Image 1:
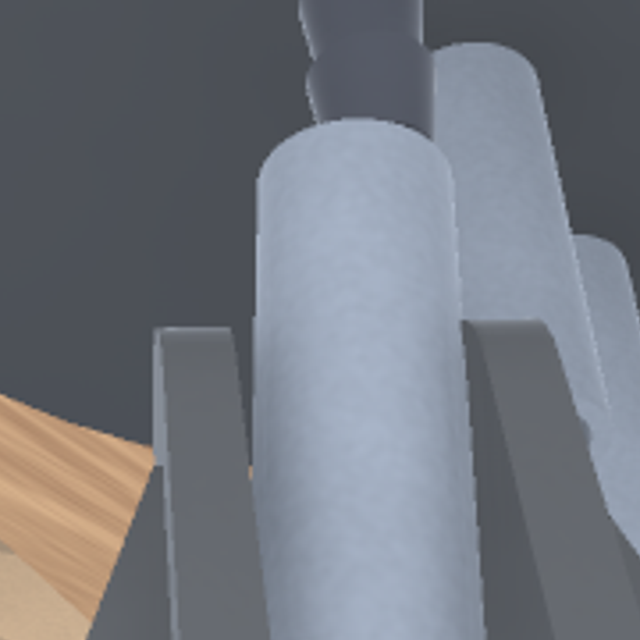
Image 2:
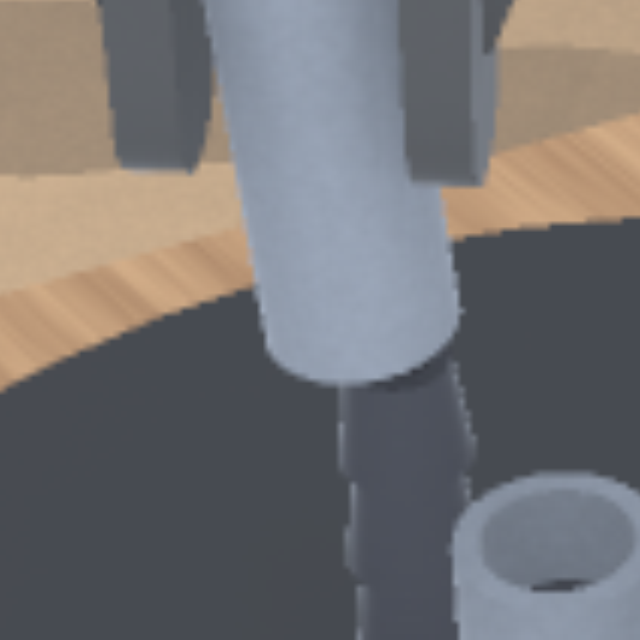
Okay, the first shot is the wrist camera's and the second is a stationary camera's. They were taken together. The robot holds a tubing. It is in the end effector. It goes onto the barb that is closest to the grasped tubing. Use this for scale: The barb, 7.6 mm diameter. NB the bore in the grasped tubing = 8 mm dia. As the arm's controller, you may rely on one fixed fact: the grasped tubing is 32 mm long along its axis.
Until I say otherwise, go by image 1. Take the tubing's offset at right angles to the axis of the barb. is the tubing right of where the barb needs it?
no
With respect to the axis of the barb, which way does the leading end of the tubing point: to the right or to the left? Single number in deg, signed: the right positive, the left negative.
4
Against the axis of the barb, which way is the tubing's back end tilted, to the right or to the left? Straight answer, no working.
Left
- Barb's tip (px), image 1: (381, 157)
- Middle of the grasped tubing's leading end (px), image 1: (354, 182)
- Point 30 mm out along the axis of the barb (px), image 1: (445, 632)
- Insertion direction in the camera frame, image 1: [0.03, -0.78, 0.63]
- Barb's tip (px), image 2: (397, 357)
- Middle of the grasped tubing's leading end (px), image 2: (363, 326)
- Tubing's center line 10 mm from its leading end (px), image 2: (337, 173)
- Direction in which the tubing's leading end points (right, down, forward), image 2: [0.13, 0.91, 0.41]
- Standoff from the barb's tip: 2.0 mm
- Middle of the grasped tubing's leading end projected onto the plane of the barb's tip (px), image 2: (366, 356)
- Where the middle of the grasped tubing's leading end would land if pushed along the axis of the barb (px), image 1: (351, 157)
